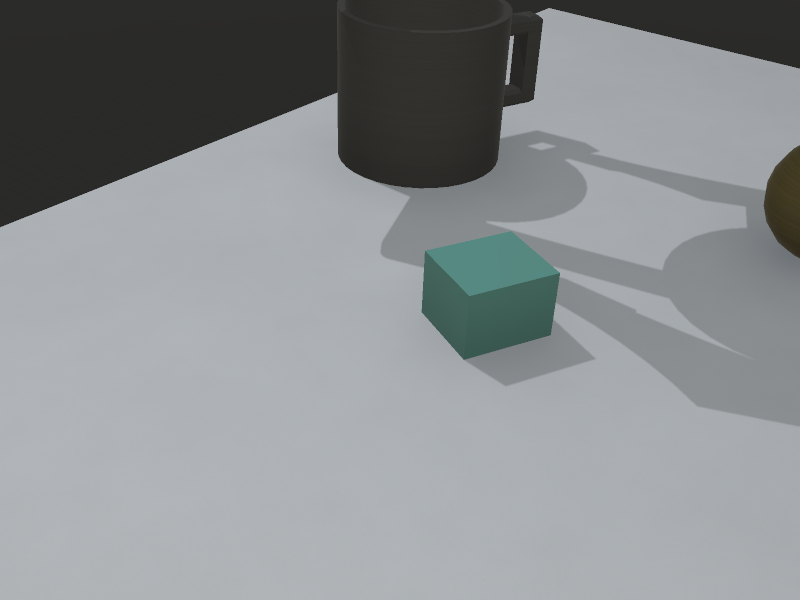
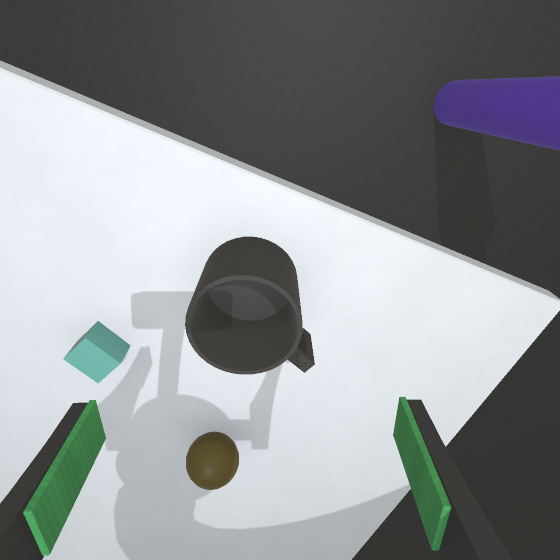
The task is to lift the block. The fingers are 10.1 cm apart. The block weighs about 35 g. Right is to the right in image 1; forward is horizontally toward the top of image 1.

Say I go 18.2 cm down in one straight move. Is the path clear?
Yes.
